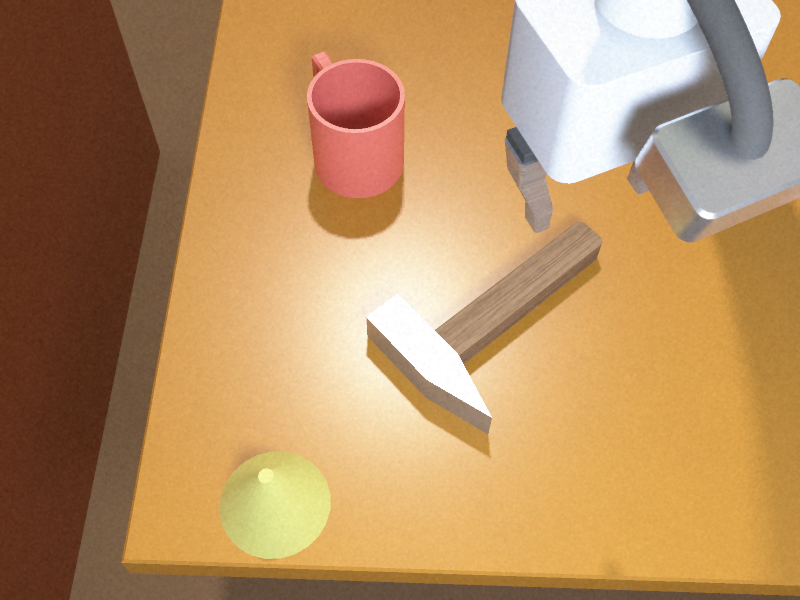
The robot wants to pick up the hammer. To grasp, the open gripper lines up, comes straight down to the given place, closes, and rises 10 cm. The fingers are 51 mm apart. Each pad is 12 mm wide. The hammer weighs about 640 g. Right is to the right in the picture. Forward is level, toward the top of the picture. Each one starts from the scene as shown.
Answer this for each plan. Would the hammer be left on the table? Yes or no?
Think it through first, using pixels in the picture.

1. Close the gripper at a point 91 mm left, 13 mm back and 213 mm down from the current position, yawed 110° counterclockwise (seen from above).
Open fingertips: (380, 375) and (431, 424)
Their height above the table: 8 mm
Way in: clear.
Between the pads: nothing. They close 8 mm to the side of it.
Answer: Yes

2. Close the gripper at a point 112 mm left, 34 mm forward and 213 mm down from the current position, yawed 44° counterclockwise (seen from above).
Open fingertips: (361, 370) and (388, 311)
Their height above the table: 8 mm
Way in: a finger hits the hammer at (391, 298).
Answer: Yes

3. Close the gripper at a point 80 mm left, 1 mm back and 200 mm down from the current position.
Open fingertips: (386, 389) and (454, 362)
Their height above the table: 22 mm
Way in: a finger hits the hammer at (458, 354).
Answer: Yes
